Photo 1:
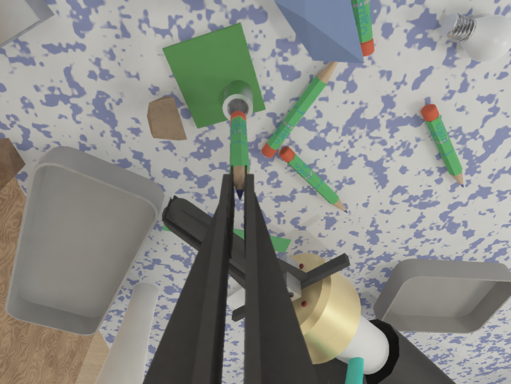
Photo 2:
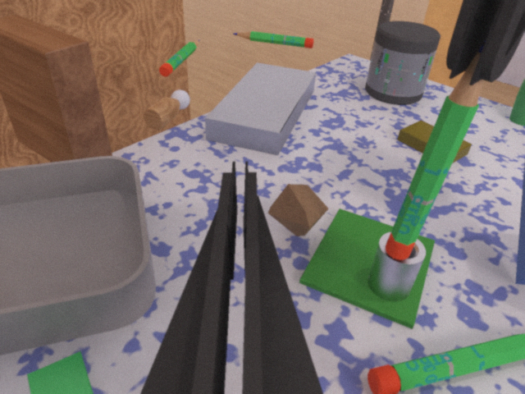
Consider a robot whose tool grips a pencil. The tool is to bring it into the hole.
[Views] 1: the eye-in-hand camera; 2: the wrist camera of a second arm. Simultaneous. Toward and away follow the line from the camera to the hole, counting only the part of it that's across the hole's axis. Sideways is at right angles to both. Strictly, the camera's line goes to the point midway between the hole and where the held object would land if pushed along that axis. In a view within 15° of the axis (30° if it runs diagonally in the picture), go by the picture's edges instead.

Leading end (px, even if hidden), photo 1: (238, 117)
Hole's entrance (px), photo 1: (237, 108)
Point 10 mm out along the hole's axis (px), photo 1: (237, 115)
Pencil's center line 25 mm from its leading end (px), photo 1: (238, 133)
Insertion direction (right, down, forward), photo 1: [-0.01, -0.62, 0.78]
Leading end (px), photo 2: (396, 252)
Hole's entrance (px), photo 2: (402, 247)
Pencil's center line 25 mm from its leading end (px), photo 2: (415, 209)
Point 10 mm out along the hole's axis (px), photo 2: (408, 231)
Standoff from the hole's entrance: 1.1 mm
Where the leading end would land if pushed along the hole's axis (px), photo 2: (395, 254)
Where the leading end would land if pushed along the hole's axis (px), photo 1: (238, 117)
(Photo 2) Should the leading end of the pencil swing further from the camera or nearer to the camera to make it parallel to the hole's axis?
Further
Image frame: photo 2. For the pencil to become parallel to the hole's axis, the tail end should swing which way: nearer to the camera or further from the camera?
Nearer
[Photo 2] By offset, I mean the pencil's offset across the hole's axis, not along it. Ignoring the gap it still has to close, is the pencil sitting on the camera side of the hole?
Yes
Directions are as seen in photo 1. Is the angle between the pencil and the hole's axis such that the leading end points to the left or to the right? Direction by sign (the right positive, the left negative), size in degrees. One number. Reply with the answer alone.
-2
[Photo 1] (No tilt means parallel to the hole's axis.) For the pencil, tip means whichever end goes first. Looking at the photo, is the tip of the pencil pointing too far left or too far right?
It's pointing too far left.
